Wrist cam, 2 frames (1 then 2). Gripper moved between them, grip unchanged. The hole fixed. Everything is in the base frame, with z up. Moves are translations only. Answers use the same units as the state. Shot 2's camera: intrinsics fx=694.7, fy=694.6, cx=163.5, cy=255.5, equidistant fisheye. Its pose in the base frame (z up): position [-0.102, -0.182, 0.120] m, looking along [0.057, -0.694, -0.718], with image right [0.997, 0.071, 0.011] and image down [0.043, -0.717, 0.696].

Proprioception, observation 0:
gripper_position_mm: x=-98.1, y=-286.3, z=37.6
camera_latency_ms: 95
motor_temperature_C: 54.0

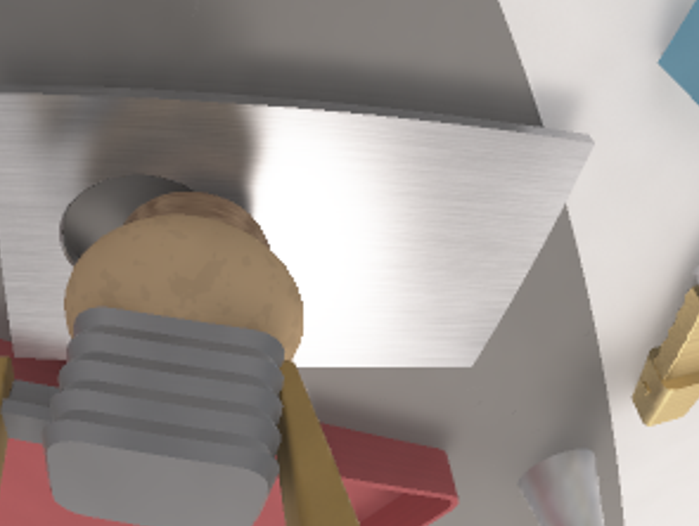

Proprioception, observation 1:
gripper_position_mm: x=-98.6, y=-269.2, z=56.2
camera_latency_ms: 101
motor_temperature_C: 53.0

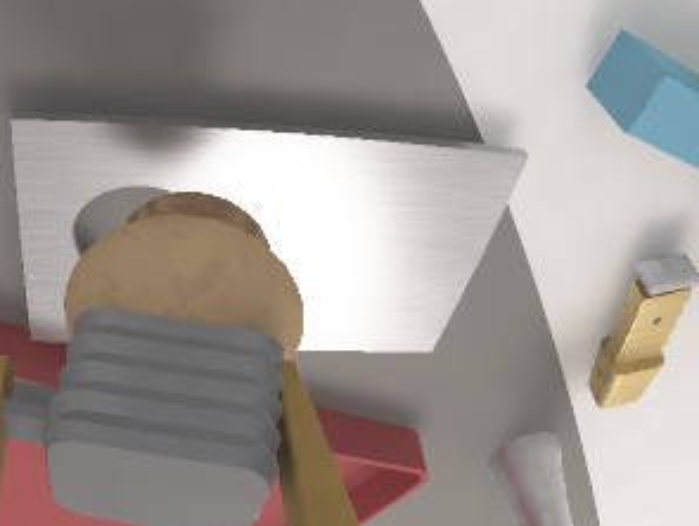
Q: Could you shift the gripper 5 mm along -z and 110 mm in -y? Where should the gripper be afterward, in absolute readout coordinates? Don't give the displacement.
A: x=-98.6, y=-379.2, z=51.2
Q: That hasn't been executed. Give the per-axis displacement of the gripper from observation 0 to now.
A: x=-0.5, y=17.1, z=18.6
